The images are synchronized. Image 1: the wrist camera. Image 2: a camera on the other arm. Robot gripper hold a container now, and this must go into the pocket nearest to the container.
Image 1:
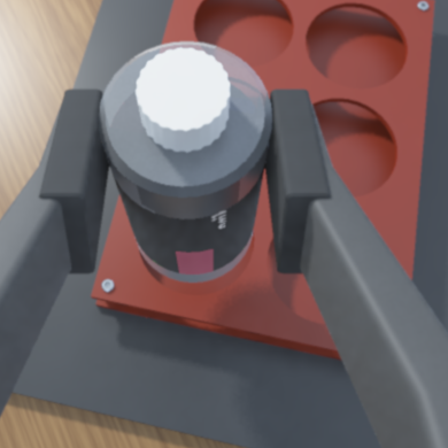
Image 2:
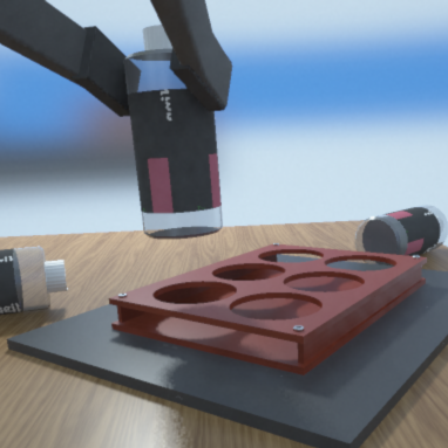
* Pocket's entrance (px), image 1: (196, 237)
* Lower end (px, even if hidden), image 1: (193, 224)
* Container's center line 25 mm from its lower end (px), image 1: (191, 201)
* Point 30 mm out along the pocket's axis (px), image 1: (196, 212)
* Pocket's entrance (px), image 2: (195, 291)
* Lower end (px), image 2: (183, 232)
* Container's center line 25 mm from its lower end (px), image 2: (179, 186)
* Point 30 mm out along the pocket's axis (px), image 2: (191, 240)
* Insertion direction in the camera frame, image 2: [0.04, 0.96, 0.26]
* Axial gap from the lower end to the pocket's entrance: 35.3 mm
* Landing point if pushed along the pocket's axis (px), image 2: (188, 294)
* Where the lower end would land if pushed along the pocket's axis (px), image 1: (193, 252)
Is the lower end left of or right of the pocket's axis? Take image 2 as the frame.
Left
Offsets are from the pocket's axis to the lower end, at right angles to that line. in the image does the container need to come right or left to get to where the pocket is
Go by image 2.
right
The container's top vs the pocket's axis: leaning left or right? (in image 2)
Left
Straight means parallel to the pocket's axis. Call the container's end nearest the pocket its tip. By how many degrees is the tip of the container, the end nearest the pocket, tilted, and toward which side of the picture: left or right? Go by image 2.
1.5° to the right
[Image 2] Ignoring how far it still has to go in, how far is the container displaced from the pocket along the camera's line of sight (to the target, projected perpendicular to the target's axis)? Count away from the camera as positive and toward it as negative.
-5.2 mm
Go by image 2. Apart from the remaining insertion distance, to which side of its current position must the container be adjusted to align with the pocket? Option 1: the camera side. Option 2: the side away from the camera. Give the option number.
2
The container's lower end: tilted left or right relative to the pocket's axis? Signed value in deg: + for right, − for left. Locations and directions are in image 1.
1.4
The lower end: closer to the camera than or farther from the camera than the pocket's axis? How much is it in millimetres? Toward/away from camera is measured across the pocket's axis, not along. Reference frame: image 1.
6.5 mm closer
